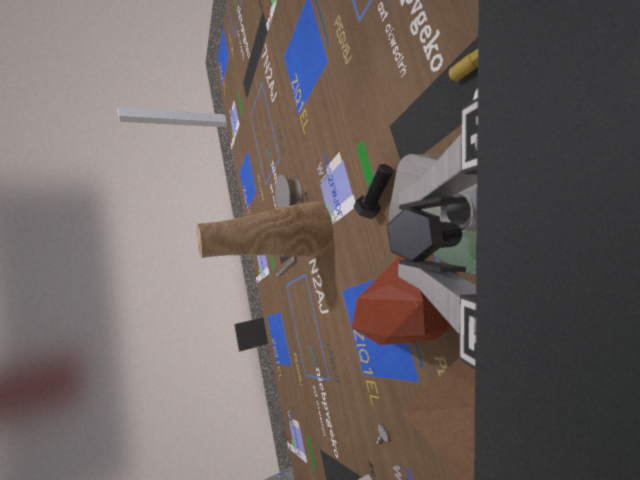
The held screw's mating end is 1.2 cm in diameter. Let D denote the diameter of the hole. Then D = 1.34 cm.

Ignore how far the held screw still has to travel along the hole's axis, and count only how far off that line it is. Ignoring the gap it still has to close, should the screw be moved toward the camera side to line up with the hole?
Yes
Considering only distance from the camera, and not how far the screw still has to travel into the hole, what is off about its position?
It is too far from the camera
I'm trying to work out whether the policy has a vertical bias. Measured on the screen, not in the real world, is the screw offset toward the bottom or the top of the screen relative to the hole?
Bottom
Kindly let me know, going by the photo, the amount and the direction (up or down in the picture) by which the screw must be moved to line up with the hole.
Up, 10 mm
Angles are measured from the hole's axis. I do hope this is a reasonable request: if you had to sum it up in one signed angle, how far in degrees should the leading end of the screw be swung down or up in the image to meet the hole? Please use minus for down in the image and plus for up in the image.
+4°
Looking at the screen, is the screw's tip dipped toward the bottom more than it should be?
Yes
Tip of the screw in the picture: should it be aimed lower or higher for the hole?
higher
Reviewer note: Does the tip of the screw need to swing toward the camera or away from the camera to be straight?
The tip needs to swing 21° toward the camera.
